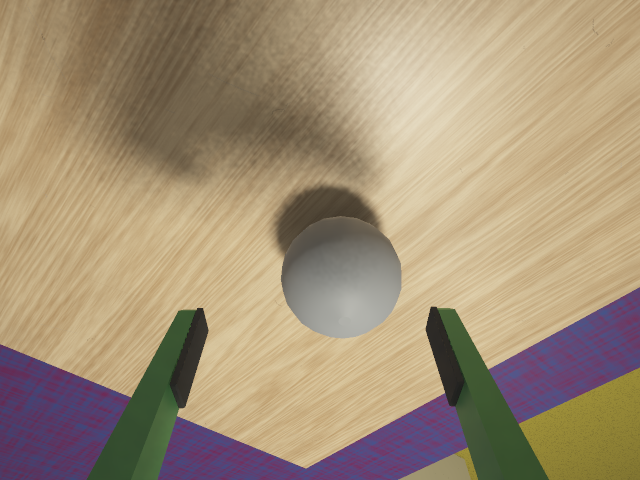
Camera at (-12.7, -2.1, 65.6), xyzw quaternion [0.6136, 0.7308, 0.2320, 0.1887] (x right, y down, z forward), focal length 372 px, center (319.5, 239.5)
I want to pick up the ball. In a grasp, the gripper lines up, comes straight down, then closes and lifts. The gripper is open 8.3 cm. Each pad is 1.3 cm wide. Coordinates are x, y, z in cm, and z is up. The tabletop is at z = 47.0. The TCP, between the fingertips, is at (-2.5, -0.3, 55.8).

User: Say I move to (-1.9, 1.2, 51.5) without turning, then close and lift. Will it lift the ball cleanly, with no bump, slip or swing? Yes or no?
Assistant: No
